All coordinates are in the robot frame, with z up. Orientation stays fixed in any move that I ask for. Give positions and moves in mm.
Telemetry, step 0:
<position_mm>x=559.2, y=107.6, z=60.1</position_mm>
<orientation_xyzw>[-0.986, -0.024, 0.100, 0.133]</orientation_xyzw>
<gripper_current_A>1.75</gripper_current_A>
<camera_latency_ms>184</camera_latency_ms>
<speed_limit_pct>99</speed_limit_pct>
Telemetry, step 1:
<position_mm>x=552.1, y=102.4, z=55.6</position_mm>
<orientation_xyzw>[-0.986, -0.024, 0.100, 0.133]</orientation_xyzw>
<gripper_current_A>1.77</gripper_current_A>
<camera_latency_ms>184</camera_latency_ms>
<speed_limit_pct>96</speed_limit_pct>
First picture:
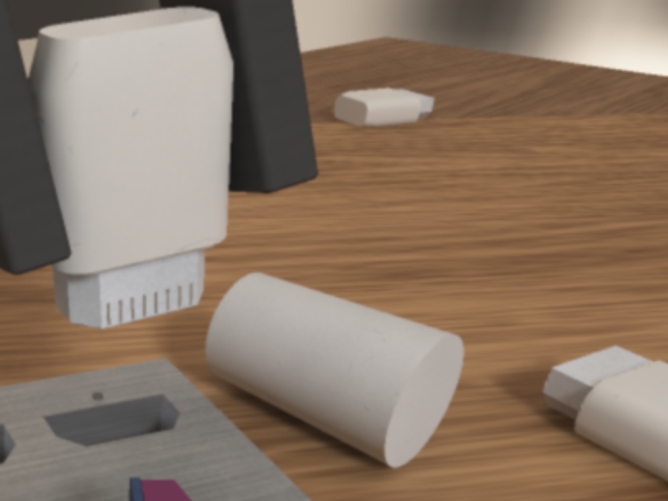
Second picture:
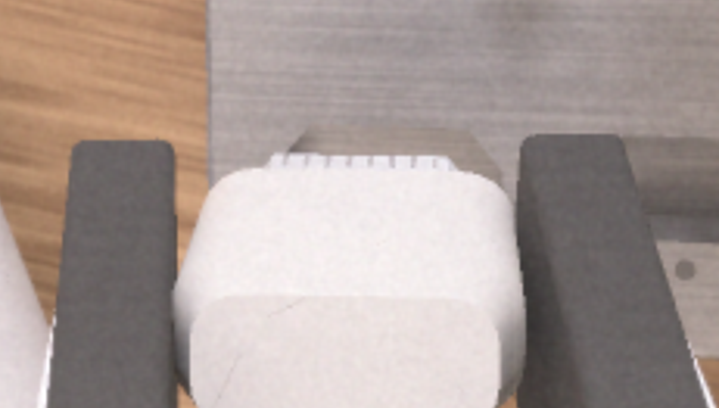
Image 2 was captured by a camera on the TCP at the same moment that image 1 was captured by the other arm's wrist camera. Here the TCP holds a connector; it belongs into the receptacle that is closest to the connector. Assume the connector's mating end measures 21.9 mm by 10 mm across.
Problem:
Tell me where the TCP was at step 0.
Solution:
x=559.2, y=107.6, z=60.1
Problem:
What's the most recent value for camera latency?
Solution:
184 ms
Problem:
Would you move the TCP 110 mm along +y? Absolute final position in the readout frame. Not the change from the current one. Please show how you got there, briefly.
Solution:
Now at x=552.1, y=102.4, z=55.6
Move by x=0.0, y=110.0, z=0.0
x: 552.1 + 0.0 = 552.1
y: 102.4 + 110.0 = 212.4
z: 55.6 + 0.0 = 55.6
Final answer: x=552.1, y=212.4, z=55.6
